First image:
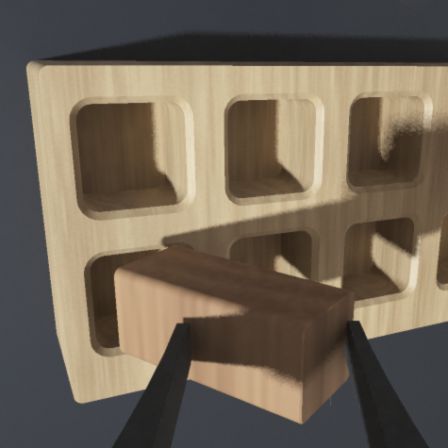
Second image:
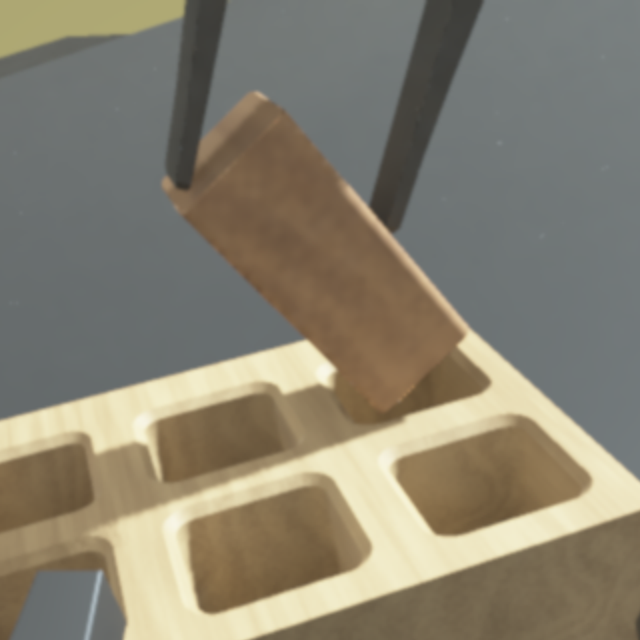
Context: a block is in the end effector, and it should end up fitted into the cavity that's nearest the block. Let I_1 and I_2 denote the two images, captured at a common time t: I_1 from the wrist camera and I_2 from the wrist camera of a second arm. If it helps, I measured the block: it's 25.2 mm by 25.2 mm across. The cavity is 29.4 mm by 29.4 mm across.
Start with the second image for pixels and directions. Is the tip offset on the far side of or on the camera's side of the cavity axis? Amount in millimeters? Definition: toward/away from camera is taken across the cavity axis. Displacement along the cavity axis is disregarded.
camera's side, 3.7 mm

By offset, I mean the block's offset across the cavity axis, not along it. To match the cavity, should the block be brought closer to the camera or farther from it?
Farther

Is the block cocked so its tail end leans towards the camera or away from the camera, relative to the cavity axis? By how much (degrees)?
towards, 10°

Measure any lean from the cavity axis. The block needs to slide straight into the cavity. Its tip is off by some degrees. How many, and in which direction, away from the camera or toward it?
10 degrees, away from the camera.

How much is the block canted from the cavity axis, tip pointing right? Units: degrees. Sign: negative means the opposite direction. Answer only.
30

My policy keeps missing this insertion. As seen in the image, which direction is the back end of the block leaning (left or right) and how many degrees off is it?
Left, 30 degrees

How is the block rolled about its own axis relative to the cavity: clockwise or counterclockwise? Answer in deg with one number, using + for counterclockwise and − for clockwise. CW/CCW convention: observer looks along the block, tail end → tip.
1

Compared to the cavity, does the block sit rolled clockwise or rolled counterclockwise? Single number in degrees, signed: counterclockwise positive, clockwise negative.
1
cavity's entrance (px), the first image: (145, 299)
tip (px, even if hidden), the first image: (149, 296)
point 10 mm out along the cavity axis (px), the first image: (153, 312)
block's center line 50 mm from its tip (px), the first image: (301, 346)
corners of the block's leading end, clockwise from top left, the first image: (113, 270), (177, 244), (180, 319), (120, 352)
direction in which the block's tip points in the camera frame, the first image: [-0.85, -0.20, 0.50]
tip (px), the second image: (405, 352)
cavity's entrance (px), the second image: (401, 376)
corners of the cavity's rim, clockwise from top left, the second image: (320, 367), (436, 335), (489, 387), (360, 424)
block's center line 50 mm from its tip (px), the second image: (247, 180)
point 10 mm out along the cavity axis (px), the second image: (396, 336)
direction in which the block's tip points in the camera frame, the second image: [0.60, 0.56, 0.58]
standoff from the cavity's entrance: 7.8 mm
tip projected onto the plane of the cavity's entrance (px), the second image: (409, 384)
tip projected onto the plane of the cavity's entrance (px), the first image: (143, 287)

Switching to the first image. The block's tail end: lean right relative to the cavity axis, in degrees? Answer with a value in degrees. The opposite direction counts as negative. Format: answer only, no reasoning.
32

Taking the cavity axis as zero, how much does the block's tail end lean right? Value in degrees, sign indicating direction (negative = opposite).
32
